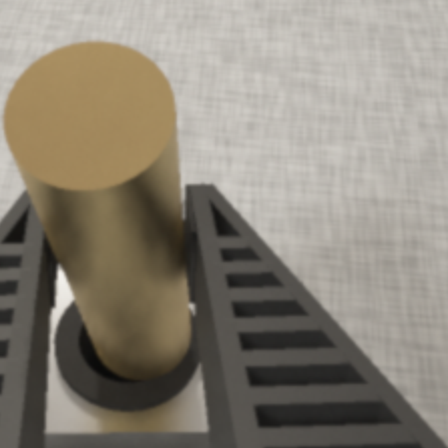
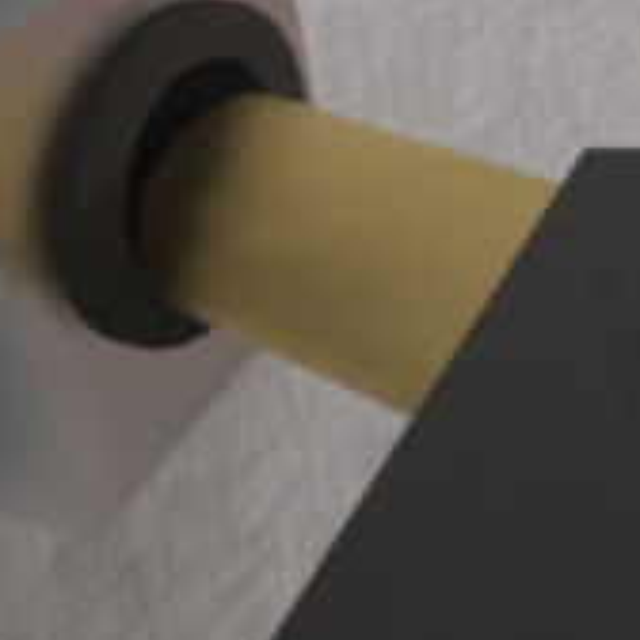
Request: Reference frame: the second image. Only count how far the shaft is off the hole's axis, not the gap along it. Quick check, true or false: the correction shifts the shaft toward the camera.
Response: True

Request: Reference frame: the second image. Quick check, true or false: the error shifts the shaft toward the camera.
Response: False

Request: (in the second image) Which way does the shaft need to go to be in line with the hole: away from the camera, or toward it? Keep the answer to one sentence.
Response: It needs to go toward the camera.

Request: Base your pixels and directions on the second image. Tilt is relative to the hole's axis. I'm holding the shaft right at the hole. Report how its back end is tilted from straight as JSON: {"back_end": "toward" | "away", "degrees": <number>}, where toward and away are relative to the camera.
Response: {"back_end": "toward", "degrees": 14}

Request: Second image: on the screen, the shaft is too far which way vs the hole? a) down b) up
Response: a

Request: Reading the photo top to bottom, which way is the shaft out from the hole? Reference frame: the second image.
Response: Toward the bottom

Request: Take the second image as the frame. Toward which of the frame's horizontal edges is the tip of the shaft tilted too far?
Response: Toward the top edge

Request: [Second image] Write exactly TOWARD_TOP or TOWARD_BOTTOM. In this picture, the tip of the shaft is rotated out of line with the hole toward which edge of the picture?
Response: TOWARD_TOP

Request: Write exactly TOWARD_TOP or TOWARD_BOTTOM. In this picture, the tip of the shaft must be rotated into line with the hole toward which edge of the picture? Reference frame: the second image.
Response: TOWARD_BOTTOM
